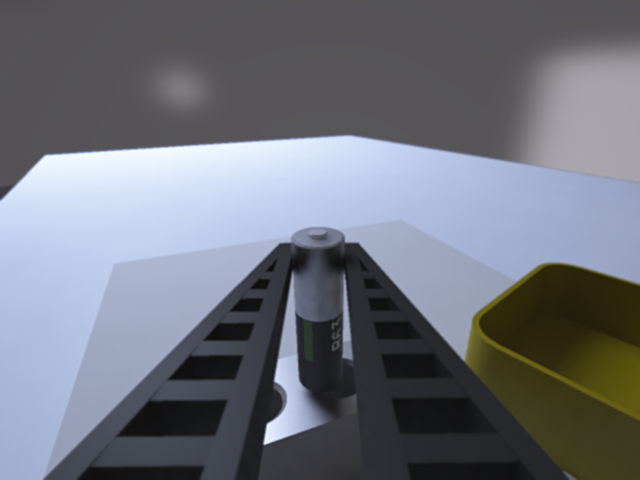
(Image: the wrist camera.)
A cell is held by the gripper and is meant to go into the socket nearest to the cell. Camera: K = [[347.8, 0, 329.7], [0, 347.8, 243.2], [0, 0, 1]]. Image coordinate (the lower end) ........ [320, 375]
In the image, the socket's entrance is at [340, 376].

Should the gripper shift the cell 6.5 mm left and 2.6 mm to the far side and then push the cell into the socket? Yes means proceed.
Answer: No. That move goes the wrong way. Tilt the cell's upper end 3° to the far side, pivoting on its lower end. Shift the cell 6.5 mm right and 2.6 mm to the far side. Then slide it straight in.
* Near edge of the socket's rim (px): [340, 394]
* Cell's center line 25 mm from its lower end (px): [319, 313]
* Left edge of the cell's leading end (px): [298, 375]
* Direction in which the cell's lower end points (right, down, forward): [0.00, 0.90, 0.43]
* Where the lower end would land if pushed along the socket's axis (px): [320, 382]
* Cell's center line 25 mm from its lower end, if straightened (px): [319, 310]
